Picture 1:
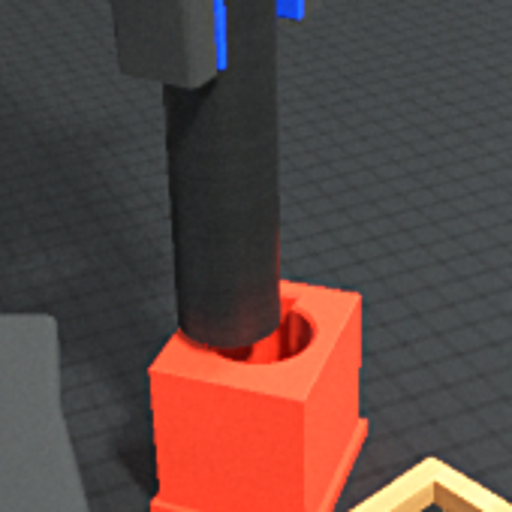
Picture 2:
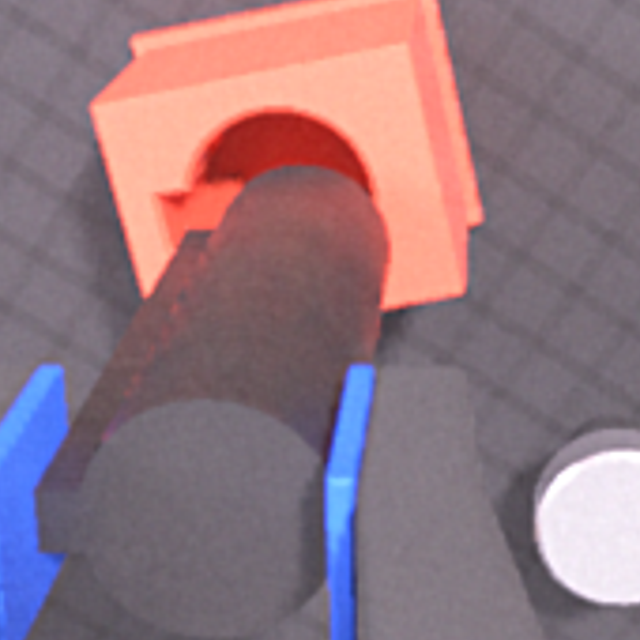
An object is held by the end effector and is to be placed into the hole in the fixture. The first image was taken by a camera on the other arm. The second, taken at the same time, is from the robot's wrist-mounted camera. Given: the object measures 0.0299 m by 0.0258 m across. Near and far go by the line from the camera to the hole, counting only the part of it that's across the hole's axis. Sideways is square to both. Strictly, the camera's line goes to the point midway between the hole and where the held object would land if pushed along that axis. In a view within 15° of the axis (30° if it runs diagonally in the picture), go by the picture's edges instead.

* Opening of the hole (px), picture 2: (280, 202)
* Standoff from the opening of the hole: 3.7 mm
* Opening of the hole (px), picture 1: (258, 329)
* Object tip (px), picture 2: (303, 249)
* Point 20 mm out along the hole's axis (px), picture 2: (263, 242)
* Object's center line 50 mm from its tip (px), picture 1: (221, 136)
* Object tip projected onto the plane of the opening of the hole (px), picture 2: (306, 242)
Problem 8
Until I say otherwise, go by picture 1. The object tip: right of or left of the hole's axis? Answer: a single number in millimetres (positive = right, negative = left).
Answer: -7.2
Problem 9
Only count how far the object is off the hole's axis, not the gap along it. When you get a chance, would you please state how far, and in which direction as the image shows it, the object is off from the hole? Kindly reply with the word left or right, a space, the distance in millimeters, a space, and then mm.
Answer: left 7.2 mm
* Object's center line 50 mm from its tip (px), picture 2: (260, 375)
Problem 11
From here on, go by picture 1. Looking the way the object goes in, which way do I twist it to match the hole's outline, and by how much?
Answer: Counterclockwise, 11°
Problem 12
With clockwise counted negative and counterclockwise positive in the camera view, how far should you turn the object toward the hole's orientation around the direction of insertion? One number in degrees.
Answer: +11°
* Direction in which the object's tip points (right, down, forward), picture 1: [0.07, 0.86, 0.51]
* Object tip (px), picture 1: (229, 317)
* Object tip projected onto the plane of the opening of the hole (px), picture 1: (229, 330)
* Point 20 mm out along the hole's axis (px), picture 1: (256, 261)
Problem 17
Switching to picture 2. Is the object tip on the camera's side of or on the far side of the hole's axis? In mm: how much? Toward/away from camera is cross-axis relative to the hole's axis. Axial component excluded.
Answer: Far side, 4.4 mm
